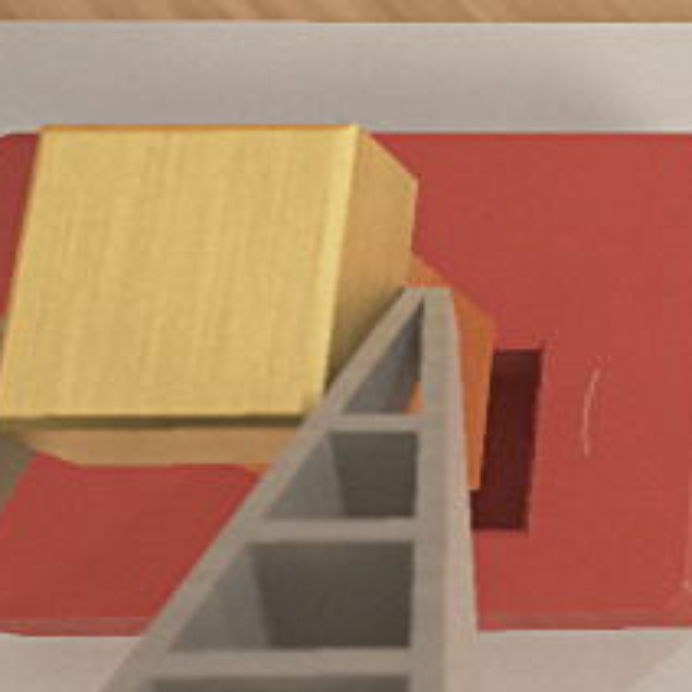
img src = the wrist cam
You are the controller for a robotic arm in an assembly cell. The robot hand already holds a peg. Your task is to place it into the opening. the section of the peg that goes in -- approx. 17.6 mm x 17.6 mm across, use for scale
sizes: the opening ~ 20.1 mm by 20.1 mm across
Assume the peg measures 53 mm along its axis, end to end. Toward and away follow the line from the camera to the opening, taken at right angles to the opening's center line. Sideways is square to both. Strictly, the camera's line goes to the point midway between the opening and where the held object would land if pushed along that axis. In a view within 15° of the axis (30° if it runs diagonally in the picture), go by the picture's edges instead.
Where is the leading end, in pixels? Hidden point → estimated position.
(404, 407)

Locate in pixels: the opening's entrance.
(436, 437)

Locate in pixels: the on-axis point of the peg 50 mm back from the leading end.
(186, 279)

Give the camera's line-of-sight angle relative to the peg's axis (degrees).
23 degrees

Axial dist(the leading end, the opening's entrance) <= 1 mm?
No

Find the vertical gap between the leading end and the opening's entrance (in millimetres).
10.6 mm

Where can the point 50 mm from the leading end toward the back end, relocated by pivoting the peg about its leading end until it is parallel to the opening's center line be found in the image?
(186, 279)

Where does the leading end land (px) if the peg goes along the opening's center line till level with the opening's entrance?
(437, 427)

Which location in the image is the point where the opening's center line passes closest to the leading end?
(402, 418)

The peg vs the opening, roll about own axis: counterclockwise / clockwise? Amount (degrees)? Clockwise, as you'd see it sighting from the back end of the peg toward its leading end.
0 degrees

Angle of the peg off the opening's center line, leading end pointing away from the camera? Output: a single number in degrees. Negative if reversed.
0

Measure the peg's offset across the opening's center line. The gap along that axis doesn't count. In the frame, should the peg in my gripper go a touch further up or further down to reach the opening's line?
down

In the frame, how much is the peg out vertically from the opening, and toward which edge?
1.0 mm, toward the top edge
